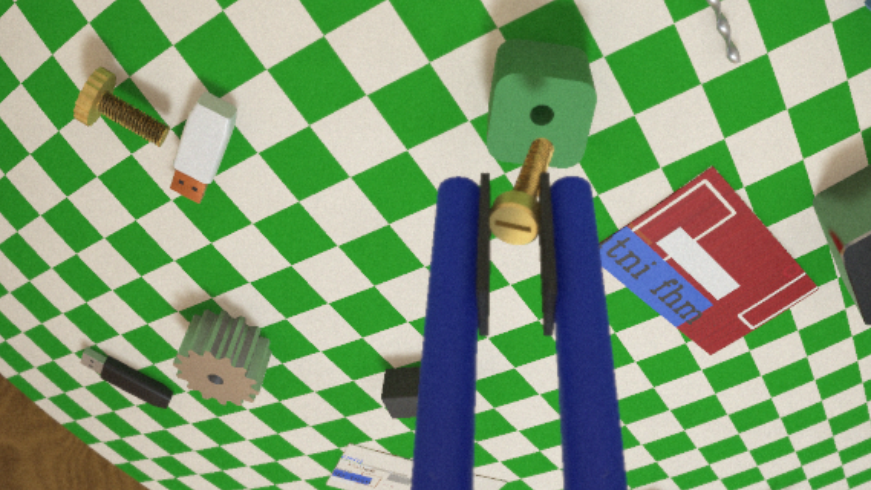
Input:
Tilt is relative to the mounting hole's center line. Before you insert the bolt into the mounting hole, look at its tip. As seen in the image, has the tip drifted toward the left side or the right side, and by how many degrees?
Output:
The right side, 14 degrees
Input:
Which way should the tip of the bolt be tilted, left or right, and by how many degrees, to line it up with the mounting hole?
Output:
Left, 14 degrees
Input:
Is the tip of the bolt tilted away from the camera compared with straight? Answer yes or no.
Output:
yes
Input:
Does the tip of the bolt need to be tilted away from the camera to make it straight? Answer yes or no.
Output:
no
